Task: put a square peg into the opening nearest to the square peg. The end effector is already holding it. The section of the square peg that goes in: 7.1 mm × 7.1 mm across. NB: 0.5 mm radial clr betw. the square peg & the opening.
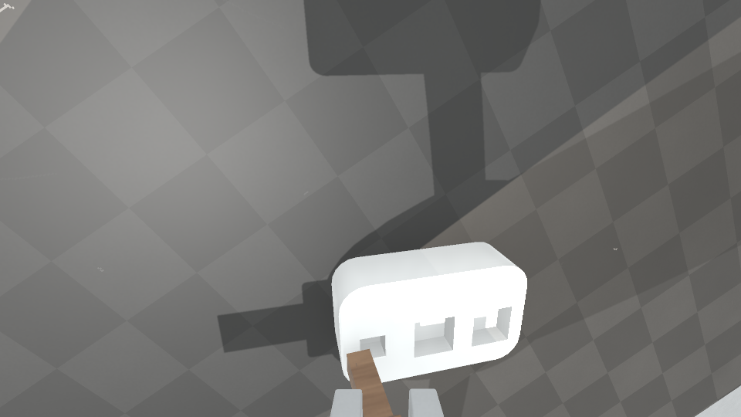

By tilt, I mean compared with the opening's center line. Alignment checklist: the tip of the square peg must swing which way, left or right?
right
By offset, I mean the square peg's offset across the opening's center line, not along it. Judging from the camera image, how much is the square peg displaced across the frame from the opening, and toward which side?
5.4 mm toward the left
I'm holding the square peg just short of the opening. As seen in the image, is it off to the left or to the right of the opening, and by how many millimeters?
To the left, 5.4 mm
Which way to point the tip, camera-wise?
Away from the camera.
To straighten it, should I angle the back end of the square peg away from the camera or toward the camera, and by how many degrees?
Toward the camera, 7 degrees
